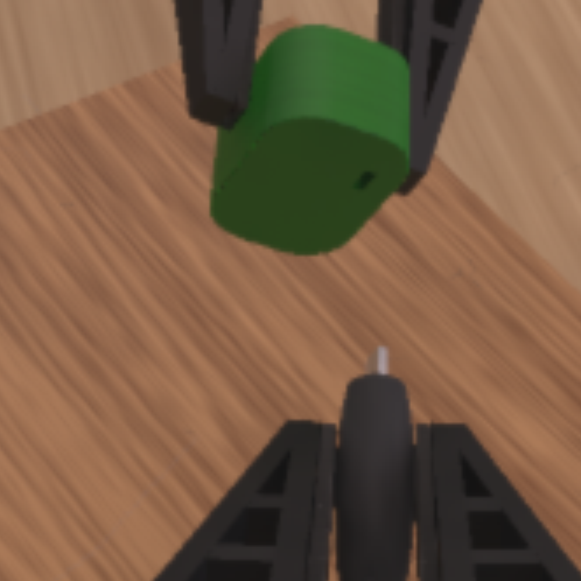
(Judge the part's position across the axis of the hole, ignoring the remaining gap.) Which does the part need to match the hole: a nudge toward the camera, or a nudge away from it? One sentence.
It needs a nudge toward the camera.

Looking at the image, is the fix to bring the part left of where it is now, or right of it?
The fix is to bring it left.
